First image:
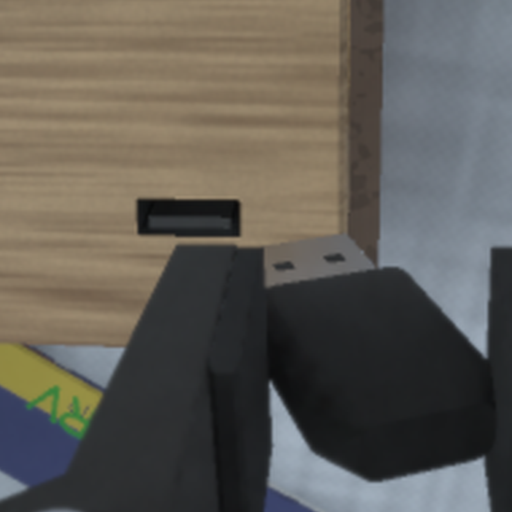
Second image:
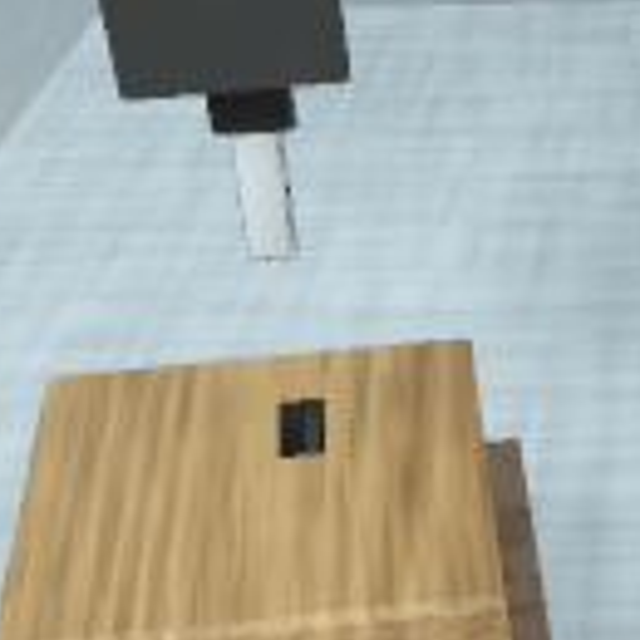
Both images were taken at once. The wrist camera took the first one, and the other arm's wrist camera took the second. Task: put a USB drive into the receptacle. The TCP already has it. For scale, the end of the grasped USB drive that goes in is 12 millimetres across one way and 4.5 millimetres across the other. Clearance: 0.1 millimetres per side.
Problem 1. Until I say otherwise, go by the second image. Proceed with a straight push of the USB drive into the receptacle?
No. Tilt the USB drive's tail end 21° toward the viewer, pivoting on its tip. Shift the USB drive 12.9 mm toward the viewer. Then slide it straight in.
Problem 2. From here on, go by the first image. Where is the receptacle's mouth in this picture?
(188, 217)
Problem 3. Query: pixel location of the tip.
(293, 259)
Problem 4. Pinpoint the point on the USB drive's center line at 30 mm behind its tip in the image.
(398, 403)
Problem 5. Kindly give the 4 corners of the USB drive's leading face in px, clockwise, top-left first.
(236, 248), (347, 231), (347, 270), (238, 287)
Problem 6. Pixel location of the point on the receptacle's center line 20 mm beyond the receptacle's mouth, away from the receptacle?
(160, 295)
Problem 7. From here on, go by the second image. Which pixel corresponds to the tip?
(274, 257)
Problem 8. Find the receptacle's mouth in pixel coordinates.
(301, 427)
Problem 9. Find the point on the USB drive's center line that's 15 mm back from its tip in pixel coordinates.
(251, 100)
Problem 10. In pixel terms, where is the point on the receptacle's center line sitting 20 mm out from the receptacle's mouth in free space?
(267, 235)
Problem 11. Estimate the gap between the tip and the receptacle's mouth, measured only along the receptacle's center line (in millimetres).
12.5 mm
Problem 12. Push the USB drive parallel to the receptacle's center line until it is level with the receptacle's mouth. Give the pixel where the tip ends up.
(294, 371)
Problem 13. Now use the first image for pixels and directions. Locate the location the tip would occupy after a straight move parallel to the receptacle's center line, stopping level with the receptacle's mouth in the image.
(300, 213)
